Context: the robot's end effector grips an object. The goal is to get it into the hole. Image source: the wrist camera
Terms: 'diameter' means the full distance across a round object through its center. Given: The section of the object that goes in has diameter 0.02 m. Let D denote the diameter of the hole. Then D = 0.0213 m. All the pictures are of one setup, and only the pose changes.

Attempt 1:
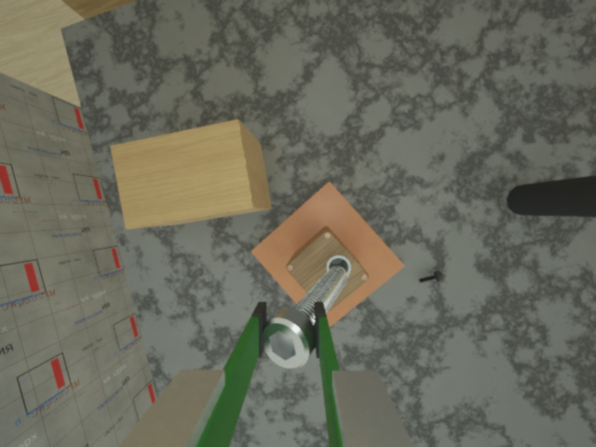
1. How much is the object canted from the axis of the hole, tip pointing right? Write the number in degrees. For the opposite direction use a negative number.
20

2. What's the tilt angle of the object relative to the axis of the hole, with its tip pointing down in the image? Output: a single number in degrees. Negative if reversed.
-7

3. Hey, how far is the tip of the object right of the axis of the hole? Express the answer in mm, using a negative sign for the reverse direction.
-2.8
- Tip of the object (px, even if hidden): (338, 275)
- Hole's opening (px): (338, 267)
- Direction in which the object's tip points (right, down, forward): [0.43, -0.17, 0.89]

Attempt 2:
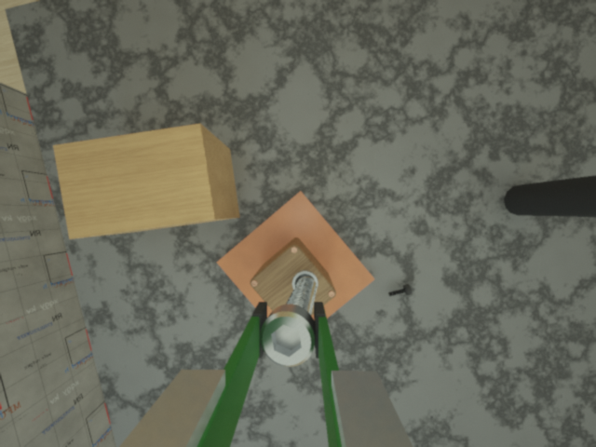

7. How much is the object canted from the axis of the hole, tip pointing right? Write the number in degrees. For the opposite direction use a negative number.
7

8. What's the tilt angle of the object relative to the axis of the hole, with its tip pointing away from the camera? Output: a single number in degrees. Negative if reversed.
1

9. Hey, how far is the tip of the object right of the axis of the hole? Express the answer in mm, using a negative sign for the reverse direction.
2.0
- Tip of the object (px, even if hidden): (307, 286)
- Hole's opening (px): (305, 283)
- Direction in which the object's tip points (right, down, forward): [0.14, -0.02, 0.99]

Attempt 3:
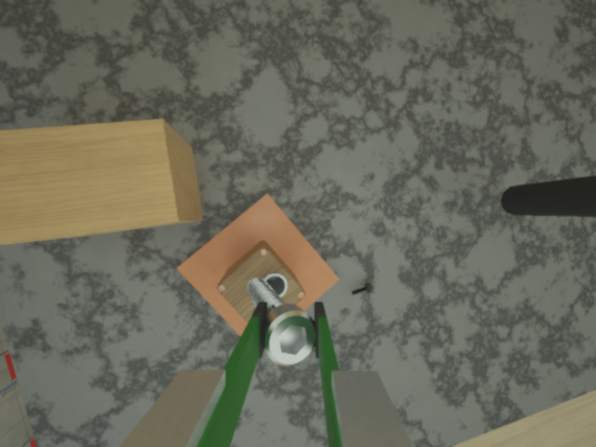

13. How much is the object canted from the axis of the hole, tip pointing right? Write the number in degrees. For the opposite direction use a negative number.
-12

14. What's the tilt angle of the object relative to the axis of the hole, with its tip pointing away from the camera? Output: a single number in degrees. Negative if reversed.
-1

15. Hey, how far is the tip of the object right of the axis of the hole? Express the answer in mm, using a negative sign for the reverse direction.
-18.1
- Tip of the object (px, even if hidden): (256, 286)
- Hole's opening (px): (274, 286)
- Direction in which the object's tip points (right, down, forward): [-0.34, -0.02, 0.94]

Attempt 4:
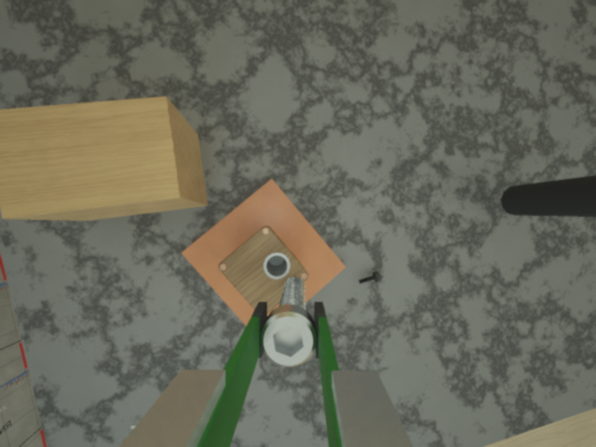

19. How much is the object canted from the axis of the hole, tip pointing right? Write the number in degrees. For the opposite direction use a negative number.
7

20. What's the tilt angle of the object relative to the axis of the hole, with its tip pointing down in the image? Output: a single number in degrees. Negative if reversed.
-2

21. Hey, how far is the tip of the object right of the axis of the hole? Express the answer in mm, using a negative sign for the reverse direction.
17.8
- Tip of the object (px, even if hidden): (295, 285)
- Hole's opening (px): (276, 265)
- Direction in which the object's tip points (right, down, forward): [0.02, -0.02, 1.00]

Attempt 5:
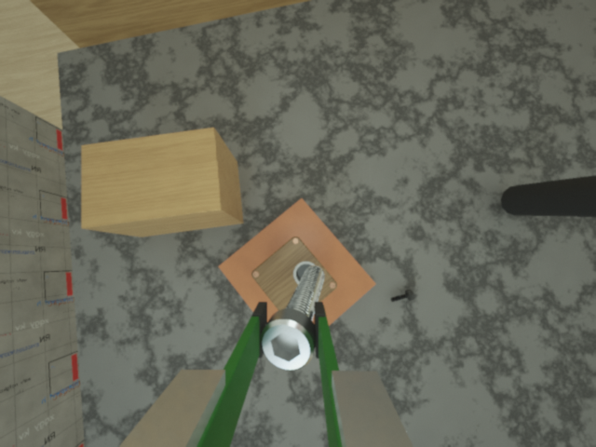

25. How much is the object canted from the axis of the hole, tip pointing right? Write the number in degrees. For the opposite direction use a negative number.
11

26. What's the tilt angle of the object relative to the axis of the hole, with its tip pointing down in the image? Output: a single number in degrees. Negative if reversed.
-18

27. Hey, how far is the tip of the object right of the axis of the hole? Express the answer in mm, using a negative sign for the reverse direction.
8.4
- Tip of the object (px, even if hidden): (314, 274)
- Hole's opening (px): (306, 274)
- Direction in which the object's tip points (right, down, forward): [0.21, -0.16, 0.96]

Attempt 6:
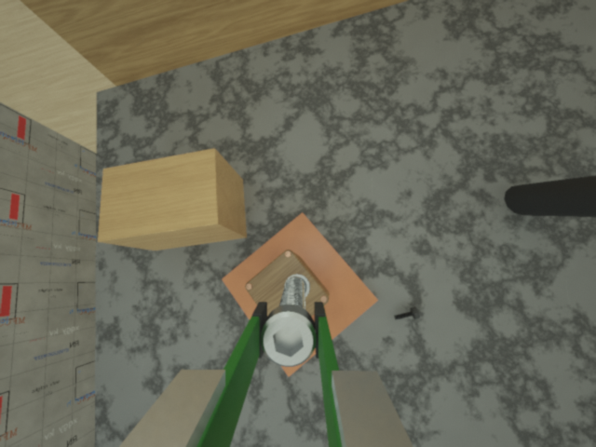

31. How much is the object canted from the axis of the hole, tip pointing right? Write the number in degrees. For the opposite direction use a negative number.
-6

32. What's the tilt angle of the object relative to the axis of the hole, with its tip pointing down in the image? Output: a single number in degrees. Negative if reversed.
-14

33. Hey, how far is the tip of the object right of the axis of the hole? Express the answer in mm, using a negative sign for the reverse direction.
0.2
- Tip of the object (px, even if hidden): (295, 285)
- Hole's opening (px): (297, 287)
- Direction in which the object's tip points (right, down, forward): [0.02, -0.02, 1.00]

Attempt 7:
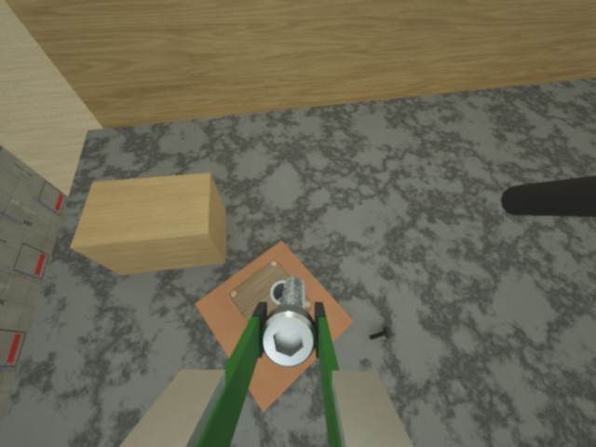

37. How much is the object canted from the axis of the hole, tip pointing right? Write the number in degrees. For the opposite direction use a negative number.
3

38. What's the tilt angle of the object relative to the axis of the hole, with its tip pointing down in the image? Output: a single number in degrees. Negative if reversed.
-31

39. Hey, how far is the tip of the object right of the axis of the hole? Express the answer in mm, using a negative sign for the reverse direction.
12.8
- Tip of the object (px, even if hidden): (295, 285)
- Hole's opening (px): (282, 292)
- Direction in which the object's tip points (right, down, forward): [0.02, -0.02, 1.00]

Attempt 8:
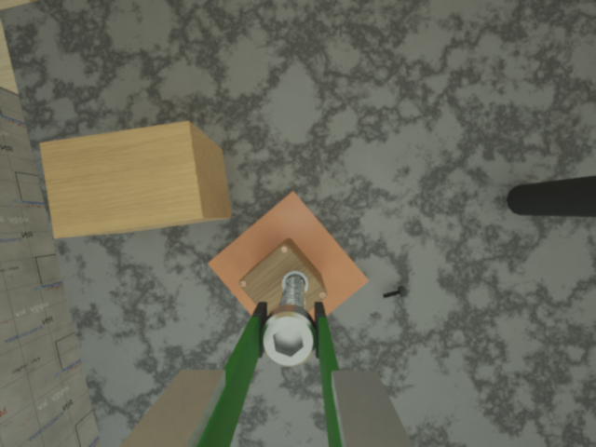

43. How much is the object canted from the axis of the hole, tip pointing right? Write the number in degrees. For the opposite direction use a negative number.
0

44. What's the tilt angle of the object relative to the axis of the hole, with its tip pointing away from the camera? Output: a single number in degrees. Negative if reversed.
0

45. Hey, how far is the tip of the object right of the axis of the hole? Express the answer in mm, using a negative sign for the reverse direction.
0.0
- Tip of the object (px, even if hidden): (295, 285)
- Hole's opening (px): (295, 284)
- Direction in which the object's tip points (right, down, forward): [0.02, -0.02, 1.00]
